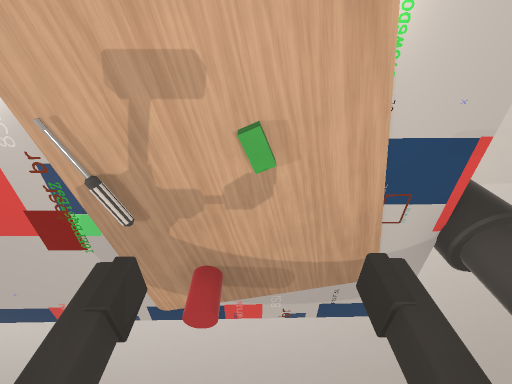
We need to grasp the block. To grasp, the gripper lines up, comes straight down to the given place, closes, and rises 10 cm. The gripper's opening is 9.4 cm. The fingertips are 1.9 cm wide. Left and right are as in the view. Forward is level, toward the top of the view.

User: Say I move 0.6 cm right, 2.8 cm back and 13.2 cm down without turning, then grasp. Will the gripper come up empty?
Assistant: Yes.
